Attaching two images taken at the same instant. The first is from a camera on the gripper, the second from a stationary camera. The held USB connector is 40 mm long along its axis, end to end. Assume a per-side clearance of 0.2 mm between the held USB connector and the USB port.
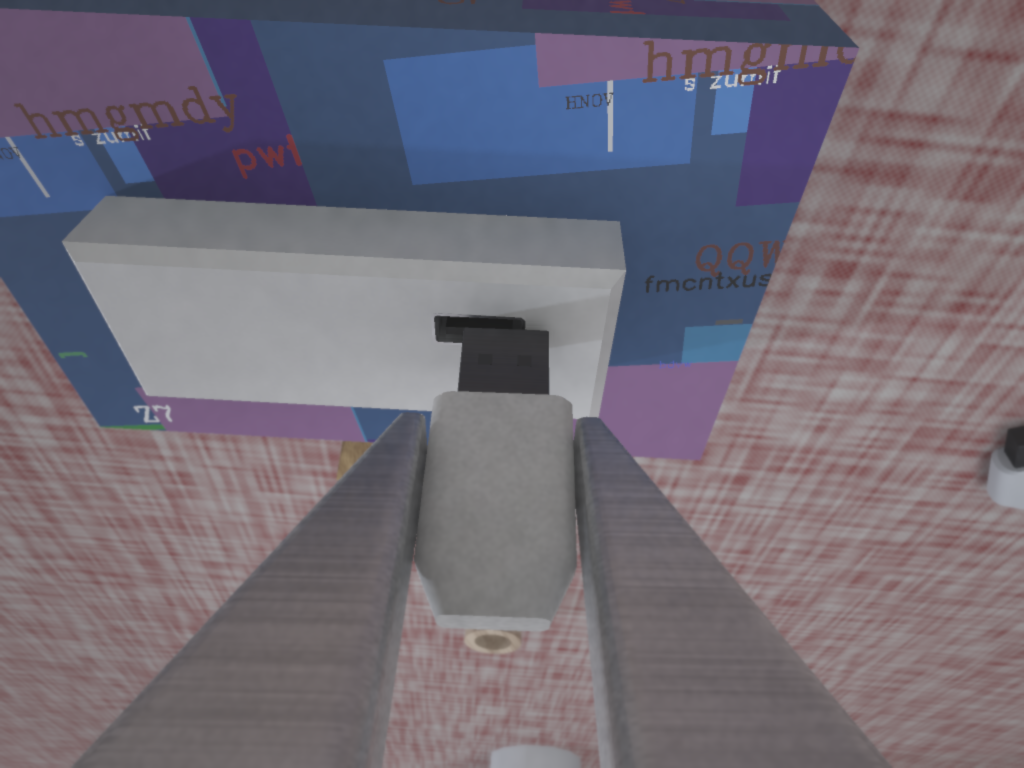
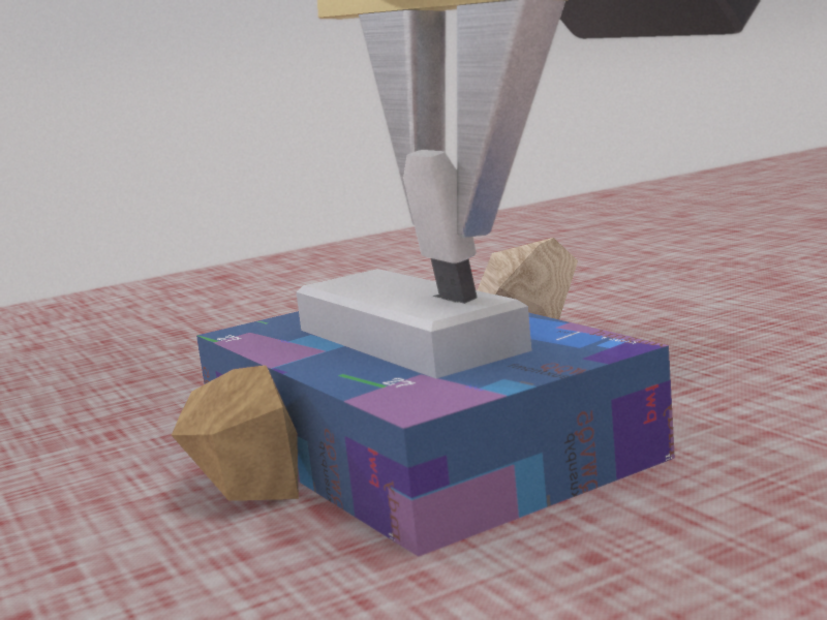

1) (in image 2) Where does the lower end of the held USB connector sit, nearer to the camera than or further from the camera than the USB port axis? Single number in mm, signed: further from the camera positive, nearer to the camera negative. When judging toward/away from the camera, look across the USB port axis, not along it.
-4

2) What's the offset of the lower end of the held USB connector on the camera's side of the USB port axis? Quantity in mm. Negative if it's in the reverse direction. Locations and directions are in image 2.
4

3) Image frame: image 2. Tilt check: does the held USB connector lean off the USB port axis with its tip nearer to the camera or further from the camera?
further

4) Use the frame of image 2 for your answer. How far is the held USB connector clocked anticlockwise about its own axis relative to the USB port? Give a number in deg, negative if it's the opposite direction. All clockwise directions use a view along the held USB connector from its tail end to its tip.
0

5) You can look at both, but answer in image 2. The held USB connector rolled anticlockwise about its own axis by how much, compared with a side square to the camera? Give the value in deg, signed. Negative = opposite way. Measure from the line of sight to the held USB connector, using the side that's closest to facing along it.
31
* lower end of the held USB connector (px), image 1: [506, 338]
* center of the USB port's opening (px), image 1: [478, 330]
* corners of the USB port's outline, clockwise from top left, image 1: [433, 315], [522, 319], [521, 346], [435, 341]
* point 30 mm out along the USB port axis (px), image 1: [455, 509]
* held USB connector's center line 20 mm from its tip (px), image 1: [500, 461]
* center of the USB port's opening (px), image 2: [451, 297]
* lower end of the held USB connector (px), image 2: [458, 297]
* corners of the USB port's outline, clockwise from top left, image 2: [431, 296], [446, 292], [472, 298], [457, 302]
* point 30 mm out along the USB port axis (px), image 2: [440, 186]
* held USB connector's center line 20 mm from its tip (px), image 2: [442, 226]
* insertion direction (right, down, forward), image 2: [0.11, 0.97, 0.23]
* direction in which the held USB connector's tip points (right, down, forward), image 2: [0.22, 0.92, 0.32]
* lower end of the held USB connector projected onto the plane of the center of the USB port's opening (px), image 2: [458, 299]
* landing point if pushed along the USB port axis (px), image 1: [506, 335]
